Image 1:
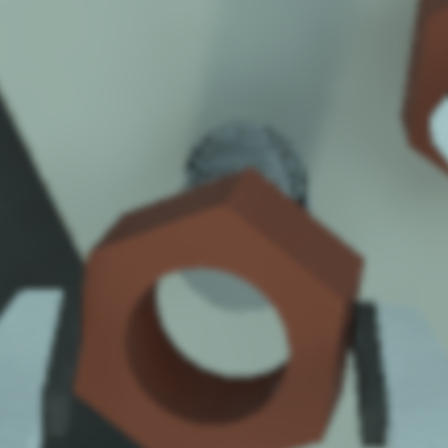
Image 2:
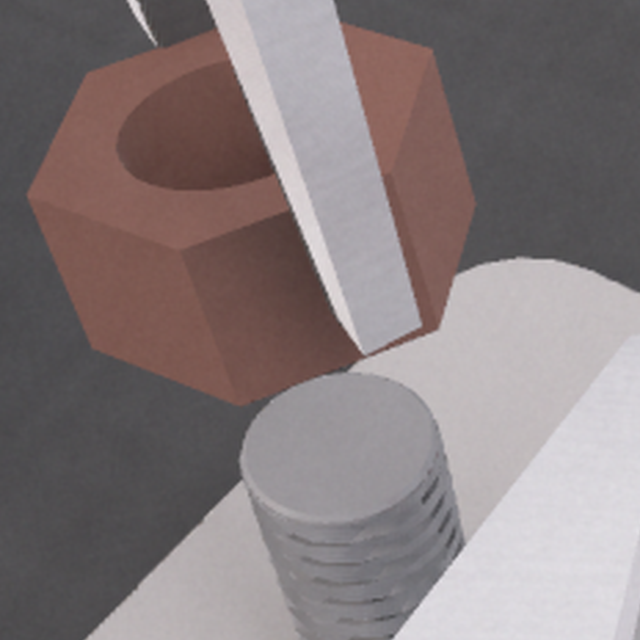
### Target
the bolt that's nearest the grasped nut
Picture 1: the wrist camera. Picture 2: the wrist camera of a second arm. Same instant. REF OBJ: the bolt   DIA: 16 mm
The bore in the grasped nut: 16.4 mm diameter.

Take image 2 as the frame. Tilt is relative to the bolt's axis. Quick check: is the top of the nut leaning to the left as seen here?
Yes.
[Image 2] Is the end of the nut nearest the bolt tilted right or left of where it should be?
right
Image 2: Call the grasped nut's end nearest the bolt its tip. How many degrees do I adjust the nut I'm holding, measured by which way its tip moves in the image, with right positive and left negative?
-3°
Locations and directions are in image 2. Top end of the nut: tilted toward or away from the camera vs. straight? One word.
away
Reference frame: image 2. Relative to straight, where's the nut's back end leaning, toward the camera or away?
It's leaning away from the camera.
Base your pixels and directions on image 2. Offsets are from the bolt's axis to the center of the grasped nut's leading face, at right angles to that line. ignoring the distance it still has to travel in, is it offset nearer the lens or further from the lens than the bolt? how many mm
further from the lens, 0.9 mm
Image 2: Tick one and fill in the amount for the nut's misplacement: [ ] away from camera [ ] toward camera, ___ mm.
Away from camera, 0.9 mm
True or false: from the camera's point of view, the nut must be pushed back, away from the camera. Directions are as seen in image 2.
False
